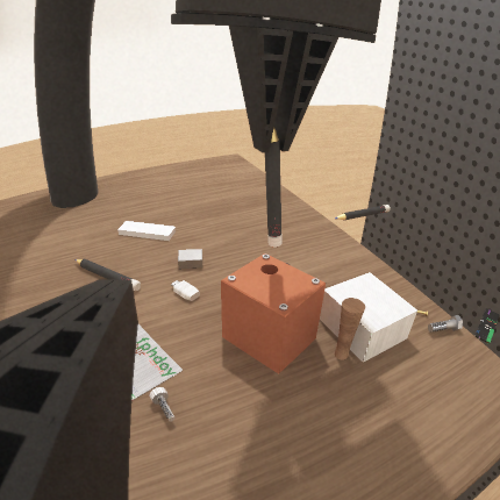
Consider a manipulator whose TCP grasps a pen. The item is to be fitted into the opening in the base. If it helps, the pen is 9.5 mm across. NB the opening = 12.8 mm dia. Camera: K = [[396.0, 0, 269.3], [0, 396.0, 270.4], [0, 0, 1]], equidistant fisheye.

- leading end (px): [275, 244]
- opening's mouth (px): [269, 269]
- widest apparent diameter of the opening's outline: 18 px
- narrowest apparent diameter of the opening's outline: 10 px
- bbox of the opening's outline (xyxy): [260, 264, 278, 274]
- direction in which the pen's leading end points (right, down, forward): [0.03, 0.80, 0.60]
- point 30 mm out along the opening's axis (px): [271, 233]
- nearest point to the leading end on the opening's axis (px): [271, 245]
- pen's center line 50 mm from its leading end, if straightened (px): [280, 178]
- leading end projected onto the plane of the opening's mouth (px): [273, 268]

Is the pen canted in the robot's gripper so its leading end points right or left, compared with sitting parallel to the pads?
right

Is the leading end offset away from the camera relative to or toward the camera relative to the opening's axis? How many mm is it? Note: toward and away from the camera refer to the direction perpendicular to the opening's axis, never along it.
away, 1.6 mm

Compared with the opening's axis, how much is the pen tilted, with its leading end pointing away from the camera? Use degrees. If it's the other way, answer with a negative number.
1

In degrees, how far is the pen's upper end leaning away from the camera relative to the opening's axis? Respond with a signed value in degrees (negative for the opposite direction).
-1

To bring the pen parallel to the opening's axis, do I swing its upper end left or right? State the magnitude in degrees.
right, 5 degrees
